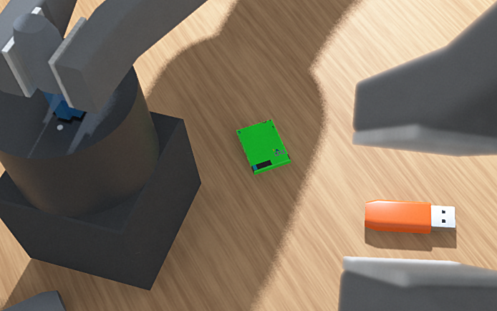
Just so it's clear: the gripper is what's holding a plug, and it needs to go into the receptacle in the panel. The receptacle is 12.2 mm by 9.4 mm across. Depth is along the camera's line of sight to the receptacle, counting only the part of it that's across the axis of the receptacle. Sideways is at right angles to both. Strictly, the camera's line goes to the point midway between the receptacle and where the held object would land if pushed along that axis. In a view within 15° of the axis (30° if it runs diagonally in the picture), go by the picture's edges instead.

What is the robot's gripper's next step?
It's lined up and straight, so slide it straight in.
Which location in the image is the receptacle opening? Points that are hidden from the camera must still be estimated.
(71, 110)
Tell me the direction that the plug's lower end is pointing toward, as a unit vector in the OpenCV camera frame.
[-0.01, 0.58, 0.81]
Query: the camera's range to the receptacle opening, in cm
29.0 cm
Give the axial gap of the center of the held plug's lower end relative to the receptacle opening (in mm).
1.2
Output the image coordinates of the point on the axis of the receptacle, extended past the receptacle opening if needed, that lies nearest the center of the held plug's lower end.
(70, 108)
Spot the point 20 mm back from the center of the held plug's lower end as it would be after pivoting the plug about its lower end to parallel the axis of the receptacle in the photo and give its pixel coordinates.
(53, 72)
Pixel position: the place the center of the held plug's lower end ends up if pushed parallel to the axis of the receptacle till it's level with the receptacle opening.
(71, 110)
